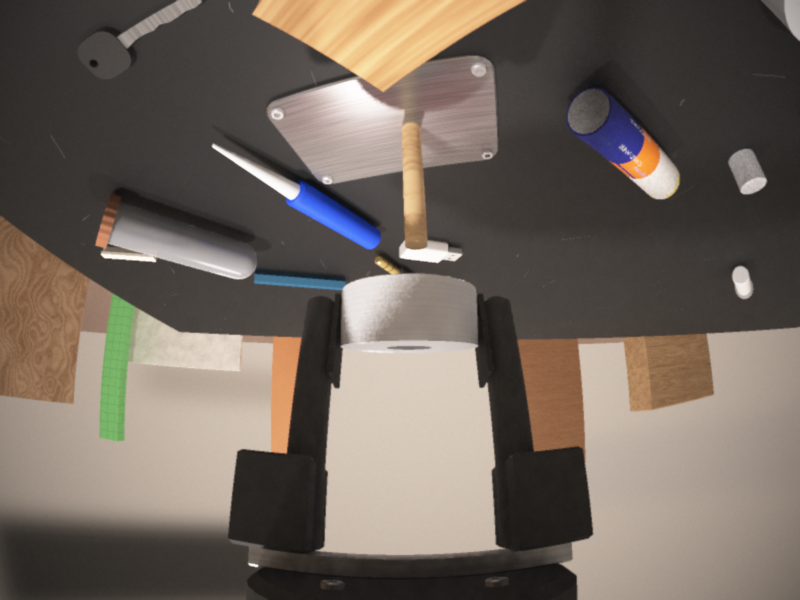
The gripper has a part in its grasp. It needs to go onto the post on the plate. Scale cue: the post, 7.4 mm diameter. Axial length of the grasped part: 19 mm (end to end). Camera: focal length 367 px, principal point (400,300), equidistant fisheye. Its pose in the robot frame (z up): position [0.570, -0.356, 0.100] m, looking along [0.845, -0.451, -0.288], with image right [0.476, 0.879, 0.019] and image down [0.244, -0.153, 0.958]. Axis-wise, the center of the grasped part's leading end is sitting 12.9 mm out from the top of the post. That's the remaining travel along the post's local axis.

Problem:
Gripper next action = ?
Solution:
Swing the part's back end 4 degrees to the near side, pivoting on its leading end. Move the part 2.9 mm right and 9.1 mm to the near side. Then guide it straight on.
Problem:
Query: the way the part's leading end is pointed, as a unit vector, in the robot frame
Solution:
[-0.06, 0.05, -1.00]
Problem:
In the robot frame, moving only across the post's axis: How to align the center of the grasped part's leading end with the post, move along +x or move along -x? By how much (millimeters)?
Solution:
6.9 mm -x
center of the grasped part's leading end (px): (409,292)
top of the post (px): (416,245)
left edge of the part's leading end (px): (343,292)
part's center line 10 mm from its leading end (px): (409,321)
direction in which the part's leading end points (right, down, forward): [0.00, -0.98, 0.22]
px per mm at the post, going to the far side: 1.3
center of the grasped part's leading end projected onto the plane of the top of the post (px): (408,256)
